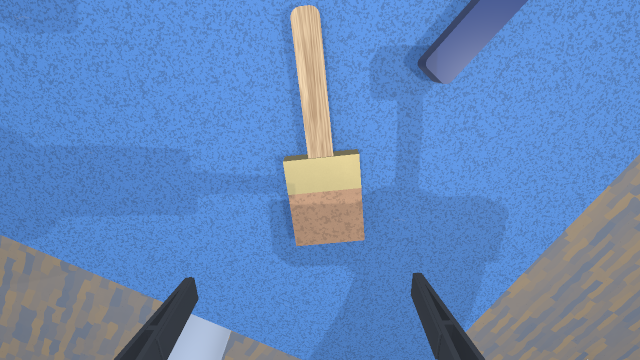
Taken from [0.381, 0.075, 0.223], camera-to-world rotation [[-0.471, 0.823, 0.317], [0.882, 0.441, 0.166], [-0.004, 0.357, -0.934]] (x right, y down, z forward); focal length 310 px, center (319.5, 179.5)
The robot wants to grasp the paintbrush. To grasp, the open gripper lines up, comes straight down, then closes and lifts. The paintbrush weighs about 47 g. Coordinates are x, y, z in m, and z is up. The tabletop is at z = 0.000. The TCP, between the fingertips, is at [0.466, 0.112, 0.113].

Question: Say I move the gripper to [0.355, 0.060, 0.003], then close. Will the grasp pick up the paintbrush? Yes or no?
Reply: Yes

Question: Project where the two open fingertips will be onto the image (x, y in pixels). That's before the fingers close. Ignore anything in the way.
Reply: [244, 12] and [394, 7]

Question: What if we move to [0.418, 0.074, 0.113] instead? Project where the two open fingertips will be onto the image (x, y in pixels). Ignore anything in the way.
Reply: [145, 157] and [399, 151]

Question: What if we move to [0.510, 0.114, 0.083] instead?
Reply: [192, 308] and [356, 305]

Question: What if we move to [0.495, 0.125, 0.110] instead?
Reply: [204, 337] and [398, 334]

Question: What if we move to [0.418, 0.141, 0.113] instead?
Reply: [306, 232] and [540, 227]
